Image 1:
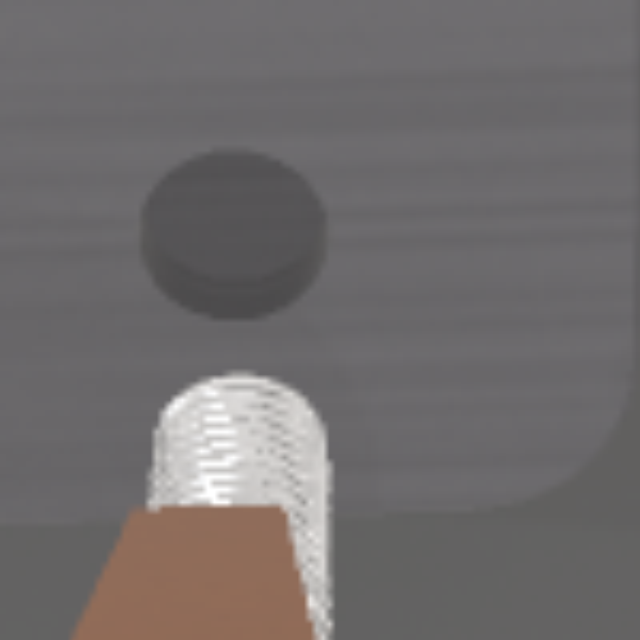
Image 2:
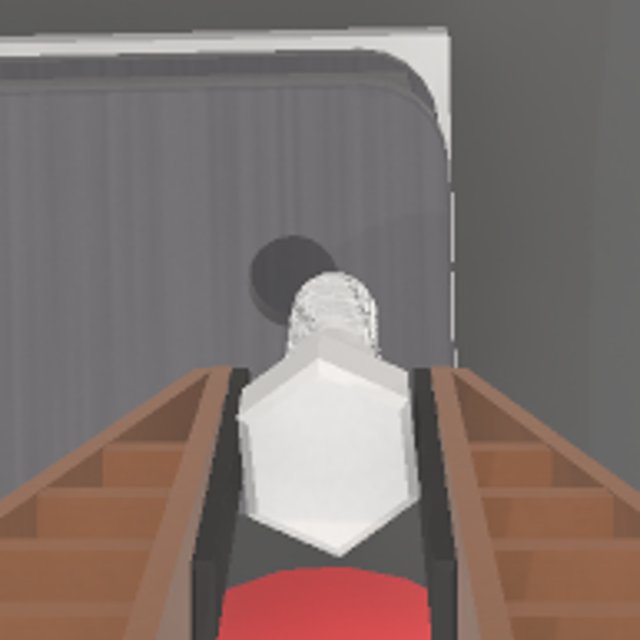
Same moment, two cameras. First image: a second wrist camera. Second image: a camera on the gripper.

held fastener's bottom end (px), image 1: (240, 447)
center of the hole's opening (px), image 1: (233, 236)
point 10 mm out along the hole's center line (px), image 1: (229, 336)
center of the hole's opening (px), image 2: (293, 281)
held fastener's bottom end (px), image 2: (333, 313)
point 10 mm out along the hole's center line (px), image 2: (289, 310)
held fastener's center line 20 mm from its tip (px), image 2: (331, 384)
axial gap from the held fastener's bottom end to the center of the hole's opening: 12.8 mm
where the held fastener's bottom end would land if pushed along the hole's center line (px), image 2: (335, 276)
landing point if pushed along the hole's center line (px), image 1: (245, 313)
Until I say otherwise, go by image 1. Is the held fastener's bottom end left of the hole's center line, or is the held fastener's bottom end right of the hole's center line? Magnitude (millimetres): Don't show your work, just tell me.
0.7 mm right
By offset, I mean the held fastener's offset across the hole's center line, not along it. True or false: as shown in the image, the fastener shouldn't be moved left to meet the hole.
False
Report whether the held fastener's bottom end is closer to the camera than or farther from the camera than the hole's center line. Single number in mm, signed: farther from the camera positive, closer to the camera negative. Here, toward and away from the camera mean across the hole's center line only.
4.1
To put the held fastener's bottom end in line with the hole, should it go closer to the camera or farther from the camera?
closer
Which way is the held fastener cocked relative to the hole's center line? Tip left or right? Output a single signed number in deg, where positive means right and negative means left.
0
